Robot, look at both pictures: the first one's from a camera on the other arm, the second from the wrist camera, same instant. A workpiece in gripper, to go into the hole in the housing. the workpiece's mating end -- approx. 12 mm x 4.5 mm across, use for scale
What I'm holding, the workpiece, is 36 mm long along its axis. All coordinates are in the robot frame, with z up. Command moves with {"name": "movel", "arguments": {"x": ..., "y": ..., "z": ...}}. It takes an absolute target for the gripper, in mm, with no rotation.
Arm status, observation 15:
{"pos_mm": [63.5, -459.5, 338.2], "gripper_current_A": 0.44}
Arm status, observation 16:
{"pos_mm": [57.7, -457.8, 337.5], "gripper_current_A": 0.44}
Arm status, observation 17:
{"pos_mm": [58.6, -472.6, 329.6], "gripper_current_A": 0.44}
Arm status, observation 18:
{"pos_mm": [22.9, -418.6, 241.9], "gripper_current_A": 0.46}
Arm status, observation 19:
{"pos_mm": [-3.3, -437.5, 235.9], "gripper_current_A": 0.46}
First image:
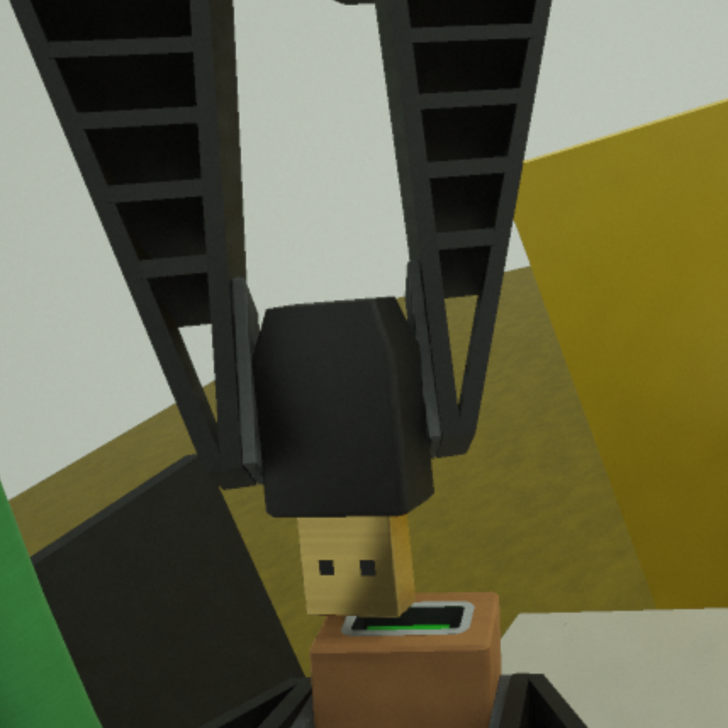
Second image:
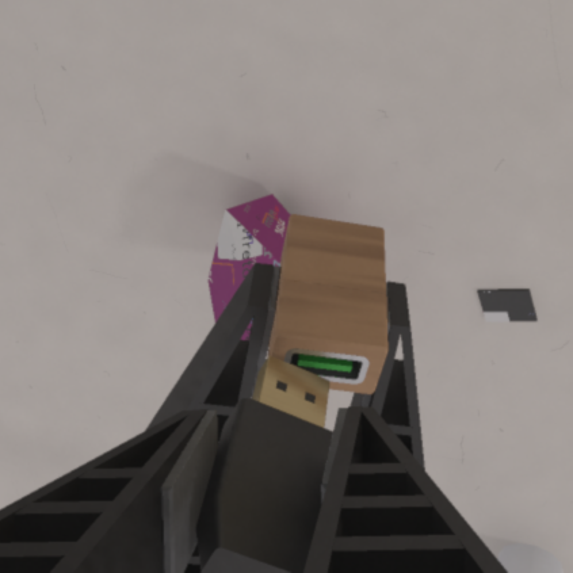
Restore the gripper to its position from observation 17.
{"name": "movel", "arguments": {"x": 58.6, "y": -472.6, "z": 329.6}}
